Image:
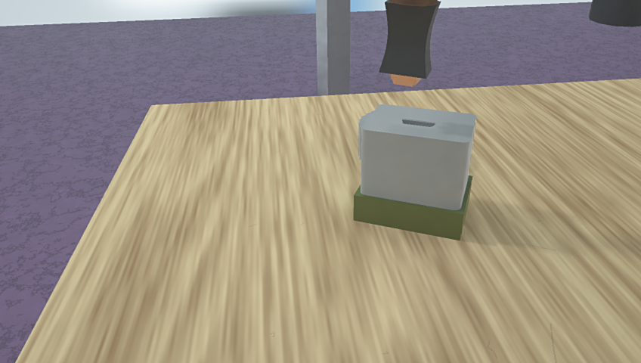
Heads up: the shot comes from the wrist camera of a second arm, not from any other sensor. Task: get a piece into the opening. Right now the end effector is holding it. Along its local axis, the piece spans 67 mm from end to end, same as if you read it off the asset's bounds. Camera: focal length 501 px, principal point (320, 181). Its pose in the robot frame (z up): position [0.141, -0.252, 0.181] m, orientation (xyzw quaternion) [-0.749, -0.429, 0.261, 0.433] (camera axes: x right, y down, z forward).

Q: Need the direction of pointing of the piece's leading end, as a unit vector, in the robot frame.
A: [-0.04, -0.03, -1.00]
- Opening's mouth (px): (418, 122)
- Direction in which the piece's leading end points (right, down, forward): [-0.02, 0.86, 0.51]
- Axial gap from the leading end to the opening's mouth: 19.6 mm
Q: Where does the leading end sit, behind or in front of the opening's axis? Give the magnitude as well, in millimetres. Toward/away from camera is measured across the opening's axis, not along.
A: In front, 3.0 mm
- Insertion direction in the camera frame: [0.02, 0.87, 0.49]
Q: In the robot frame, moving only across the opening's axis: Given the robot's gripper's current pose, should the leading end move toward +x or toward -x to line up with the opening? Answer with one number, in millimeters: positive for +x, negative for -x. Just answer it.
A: 2.7
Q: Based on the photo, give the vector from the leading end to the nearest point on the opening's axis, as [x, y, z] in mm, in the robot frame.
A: [2.7, 7.8, 0.0]
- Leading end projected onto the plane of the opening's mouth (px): (401, 124)
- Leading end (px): (403, 84)
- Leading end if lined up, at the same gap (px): (421, 82)
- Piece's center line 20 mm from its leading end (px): (408, 39)
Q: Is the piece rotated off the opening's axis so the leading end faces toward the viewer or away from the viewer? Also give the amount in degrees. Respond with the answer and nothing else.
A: Away, 0.7°
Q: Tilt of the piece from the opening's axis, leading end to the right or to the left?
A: Left
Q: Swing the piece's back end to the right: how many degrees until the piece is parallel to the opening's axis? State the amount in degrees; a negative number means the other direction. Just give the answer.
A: -2.6
